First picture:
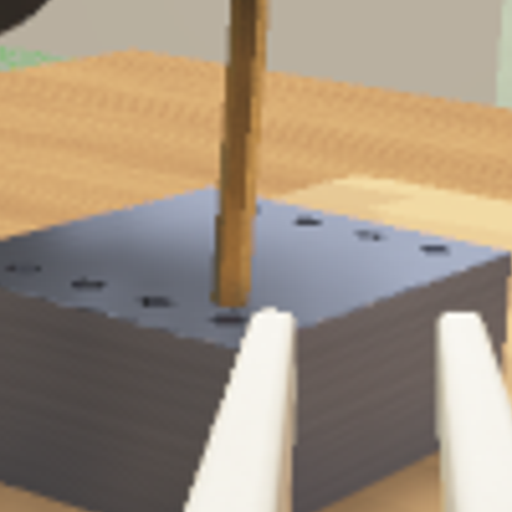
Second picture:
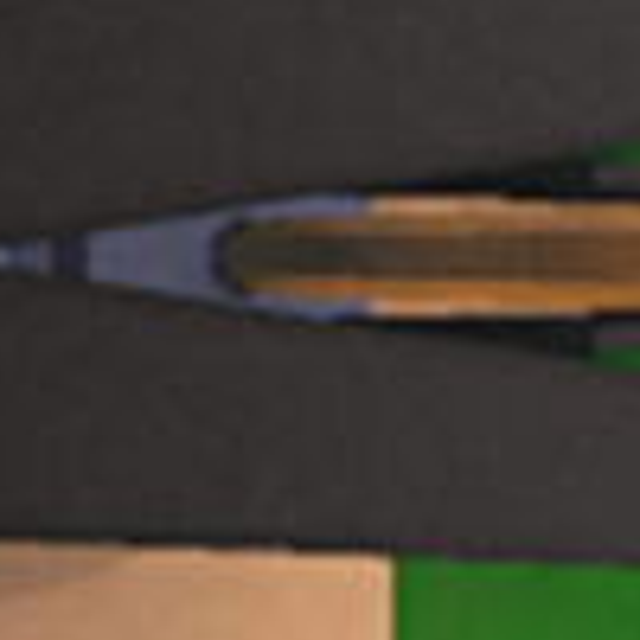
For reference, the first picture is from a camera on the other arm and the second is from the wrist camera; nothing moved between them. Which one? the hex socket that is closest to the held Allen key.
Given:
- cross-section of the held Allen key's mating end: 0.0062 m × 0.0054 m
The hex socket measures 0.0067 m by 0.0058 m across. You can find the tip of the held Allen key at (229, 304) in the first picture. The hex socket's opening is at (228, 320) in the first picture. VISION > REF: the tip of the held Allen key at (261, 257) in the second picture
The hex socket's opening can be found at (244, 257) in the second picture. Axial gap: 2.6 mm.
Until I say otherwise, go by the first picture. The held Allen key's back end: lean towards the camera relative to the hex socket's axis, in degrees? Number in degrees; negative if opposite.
0

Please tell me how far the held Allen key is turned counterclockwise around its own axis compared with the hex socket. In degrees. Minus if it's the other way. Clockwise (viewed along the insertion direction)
0

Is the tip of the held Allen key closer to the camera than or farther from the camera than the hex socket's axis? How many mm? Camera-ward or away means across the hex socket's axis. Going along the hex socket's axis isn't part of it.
0 mm
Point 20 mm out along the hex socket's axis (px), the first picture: (236, 198)
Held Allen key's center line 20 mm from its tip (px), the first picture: (237, 182)
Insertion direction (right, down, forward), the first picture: [-0.07, 0.99, 0.08]
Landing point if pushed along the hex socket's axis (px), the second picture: (245, 257)
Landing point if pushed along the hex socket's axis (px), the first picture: (228, 320)
